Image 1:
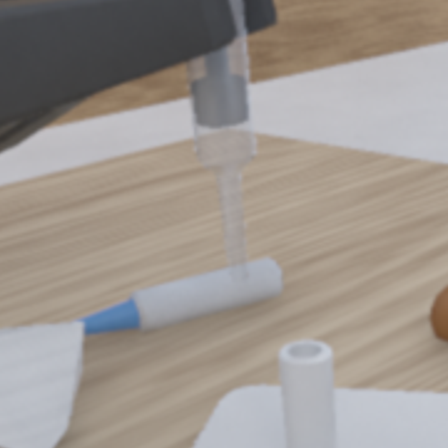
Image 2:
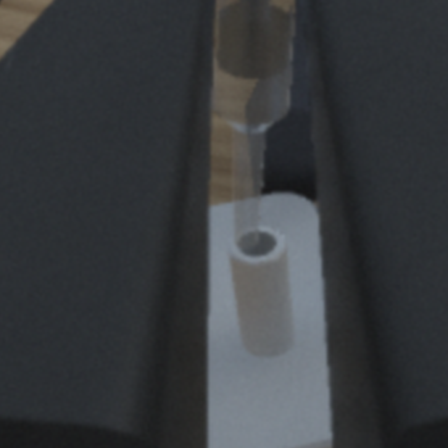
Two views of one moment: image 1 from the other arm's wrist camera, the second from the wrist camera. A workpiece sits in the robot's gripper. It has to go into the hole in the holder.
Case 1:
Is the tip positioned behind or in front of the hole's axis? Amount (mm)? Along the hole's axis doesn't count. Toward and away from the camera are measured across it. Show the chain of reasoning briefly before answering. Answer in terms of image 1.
Image 1: tip at (239, 278), hole at (304, 350)
Image 2: tip at (245, 241), hole at (256, 243)
Let g be the gap along the axis, d the offset away from image 1's camera, and s the offset to the right in image 1
s ≈ -9.8 mm
In image 1 it looks 12.7 mm out along the axis: 0.91 g + 0.42 d + 0.01 s = 12.7
In image 2 it looks -1.4 mm across the axis (right is positive): -0.91 d - 0.41 s = -1.4
Solving: g = 11.3 mm, d = 6.0 mm
=> Behind, 6.0 mm
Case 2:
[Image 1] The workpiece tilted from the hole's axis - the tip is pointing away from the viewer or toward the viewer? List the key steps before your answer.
Tip at (239, 278)
30 mm back along its center line: (221, 106)
If it were straight, that would be at (222, 100)
The difference has a component of 4.4 px toward the viewer
At about 1.16 px/mm, that's 4.4 / 1.16 = 3.8 mm
Its rear end leans asin(3.8 / 30) = 7° that way, so its tip points away from the viewer
=> Away
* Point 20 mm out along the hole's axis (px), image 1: (296, 235)
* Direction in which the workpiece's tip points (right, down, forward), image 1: [0.09, 0.90, 0.43]
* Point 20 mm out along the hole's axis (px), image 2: (244, 140)
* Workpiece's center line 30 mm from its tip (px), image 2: (252, 46)
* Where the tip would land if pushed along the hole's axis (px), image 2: (253, 298)
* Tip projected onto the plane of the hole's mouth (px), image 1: (245, 340)
